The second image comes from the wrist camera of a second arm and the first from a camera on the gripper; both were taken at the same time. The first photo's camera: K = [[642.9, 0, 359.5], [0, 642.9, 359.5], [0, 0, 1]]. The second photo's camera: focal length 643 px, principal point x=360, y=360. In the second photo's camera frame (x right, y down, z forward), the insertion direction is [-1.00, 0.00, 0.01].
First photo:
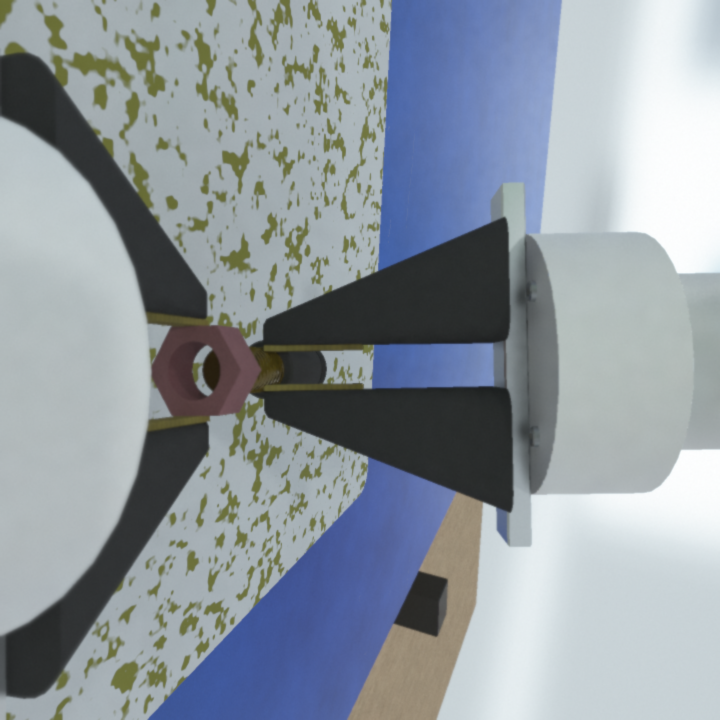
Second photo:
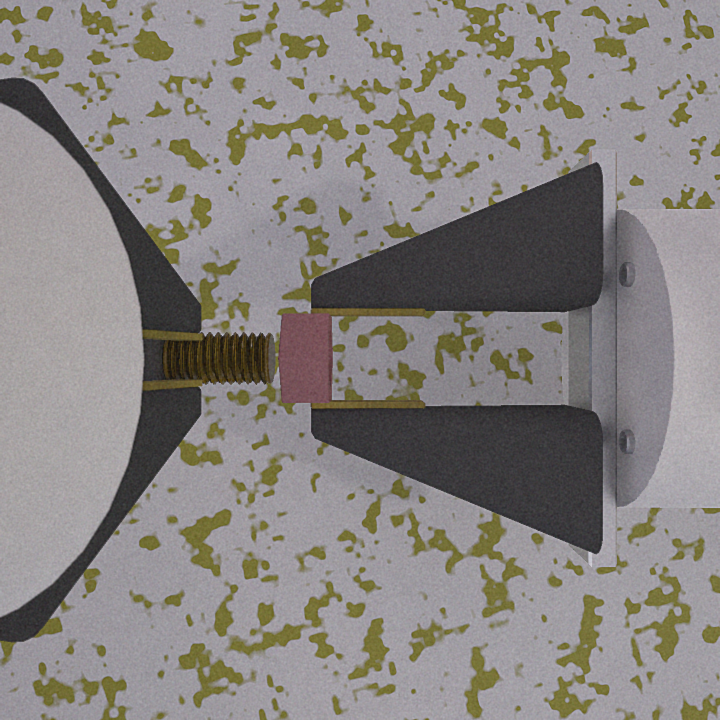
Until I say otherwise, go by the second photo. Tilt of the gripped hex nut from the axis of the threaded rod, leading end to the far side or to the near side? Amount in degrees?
0°
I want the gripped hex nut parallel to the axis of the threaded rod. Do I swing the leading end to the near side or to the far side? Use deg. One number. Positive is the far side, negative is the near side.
0
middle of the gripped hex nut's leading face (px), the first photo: x=217, y=370
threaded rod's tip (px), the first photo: x=223, y=370
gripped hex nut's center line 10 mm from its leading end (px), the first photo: x=194, y=370
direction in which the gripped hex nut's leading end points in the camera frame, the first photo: [0.28, 0.01, 0.96]
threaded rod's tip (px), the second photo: x=272, y=358
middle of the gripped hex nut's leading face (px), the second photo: x=284, y=358
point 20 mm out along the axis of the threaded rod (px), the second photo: x=361, y=358
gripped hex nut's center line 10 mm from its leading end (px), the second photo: x=329, y=358
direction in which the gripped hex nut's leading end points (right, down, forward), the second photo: [-1.00, 0.00, 0.01]
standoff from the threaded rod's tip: 3 mm
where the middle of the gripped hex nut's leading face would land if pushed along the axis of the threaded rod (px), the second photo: x=272, y=358
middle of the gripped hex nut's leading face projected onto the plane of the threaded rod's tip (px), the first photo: x=223, y=370
